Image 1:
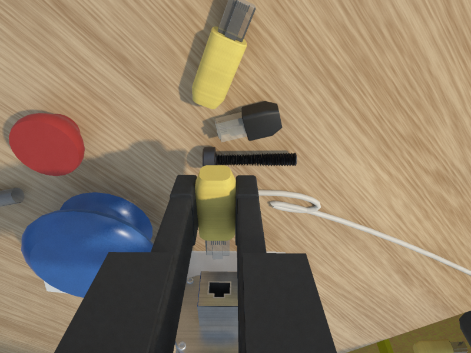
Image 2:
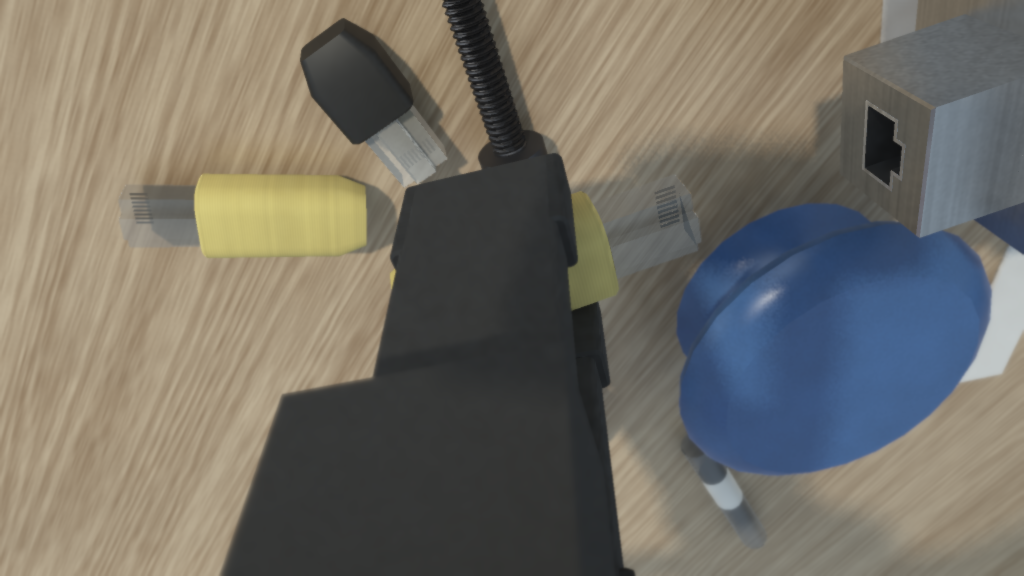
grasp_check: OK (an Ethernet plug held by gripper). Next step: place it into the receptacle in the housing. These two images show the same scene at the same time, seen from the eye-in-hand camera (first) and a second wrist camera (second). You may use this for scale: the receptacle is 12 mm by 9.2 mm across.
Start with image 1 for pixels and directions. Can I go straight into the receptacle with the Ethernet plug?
Yes. It's lined up and straight, so push it straight in.
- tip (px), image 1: (218, 250)
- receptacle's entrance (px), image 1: (219, 287)
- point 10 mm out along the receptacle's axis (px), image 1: (219, 277)
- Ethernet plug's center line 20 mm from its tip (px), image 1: (217, 223)
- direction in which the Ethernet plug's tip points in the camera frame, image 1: [-0.01, 0.78, 0.62]
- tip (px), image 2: (687, 212)
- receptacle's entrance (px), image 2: (879, 146)
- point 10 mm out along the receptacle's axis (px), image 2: (821, 165)
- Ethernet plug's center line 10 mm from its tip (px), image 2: (630, 232)
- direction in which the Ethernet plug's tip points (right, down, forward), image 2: [0.94, -0.33, -0.01]
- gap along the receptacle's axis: 33.3 mm
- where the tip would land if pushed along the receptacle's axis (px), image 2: (878, 146)
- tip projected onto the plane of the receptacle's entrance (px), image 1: (219, 287)
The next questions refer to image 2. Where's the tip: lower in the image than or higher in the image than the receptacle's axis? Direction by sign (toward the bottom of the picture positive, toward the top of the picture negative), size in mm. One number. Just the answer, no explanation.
0.1
